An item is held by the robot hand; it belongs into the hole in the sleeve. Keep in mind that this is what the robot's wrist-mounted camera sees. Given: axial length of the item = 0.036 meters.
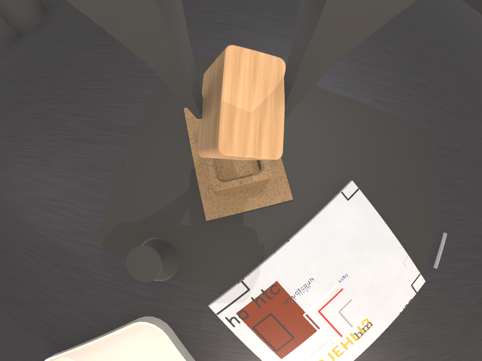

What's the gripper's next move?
Tilt the item's upper end 22 deg left and 18 deg to the far side, pivoting on its bottom. Roll it 14 deg counterclockwise, as seen from its upper end. Move the item 0.0033 m right and 0.0014 m to the far side. Then slide it straight in.

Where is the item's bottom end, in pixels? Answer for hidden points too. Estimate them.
(226, 115)

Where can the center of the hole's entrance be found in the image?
(233, 143)

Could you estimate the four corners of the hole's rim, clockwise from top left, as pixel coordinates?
(205, 118), (245, 109), (263, 170), (219, 180)

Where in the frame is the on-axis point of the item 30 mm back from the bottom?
(249, 103)

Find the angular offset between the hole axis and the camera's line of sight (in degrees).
21 deg

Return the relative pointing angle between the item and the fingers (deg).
29 deg

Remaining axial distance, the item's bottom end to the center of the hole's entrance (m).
0.0497 m

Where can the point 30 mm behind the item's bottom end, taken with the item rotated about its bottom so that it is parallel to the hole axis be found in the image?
(224, 85)

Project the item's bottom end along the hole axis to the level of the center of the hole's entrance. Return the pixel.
(228, 145)
